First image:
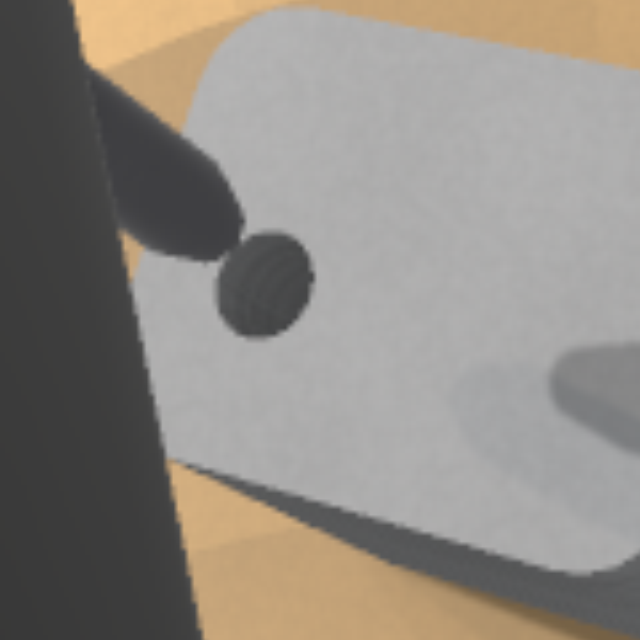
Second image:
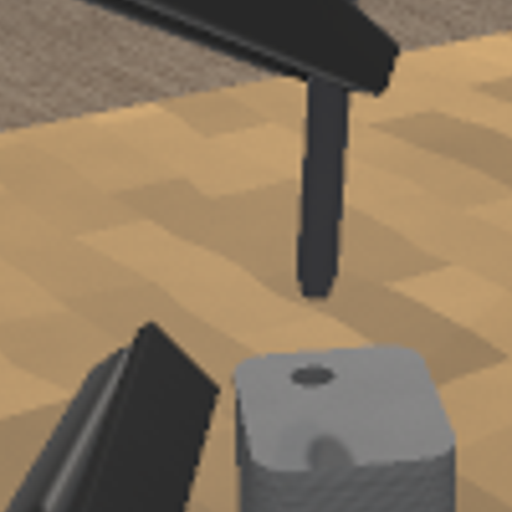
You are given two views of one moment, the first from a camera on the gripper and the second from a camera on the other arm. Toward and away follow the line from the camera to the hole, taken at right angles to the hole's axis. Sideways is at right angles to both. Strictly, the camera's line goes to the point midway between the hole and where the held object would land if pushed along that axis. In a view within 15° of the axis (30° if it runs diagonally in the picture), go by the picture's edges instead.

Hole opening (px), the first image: (264, 284)
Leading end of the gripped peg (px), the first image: (213, 228)
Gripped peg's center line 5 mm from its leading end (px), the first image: (162, 191)
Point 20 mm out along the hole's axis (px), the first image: (85, 181)
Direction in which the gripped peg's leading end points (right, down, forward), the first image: [0.56, 0.46, 0.69]
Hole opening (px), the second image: (312, 376)
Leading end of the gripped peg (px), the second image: (315, 295)
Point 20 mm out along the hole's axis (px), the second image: (310, 246)
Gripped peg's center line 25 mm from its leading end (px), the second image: (327, 119)
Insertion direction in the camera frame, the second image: [-0.02, 0.95, 0.32]
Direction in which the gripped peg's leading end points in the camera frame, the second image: [-0.09, 0.97, 0.21]
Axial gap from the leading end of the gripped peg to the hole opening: 14.7 mm
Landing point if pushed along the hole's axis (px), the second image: (317, 391)
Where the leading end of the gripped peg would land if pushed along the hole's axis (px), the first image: (339, 303)
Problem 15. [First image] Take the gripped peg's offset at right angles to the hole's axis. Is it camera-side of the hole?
Yes.
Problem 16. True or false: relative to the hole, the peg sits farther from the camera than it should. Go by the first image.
False
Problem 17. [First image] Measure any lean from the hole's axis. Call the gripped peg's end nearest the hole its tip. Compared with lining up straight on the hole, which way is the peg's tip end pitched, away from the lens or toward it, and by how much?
Toward the lens, 7°
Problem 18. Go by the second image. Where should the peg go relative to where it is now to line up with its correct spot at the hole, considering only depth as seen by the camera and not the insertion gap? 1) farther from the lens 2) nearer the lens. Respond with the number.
1
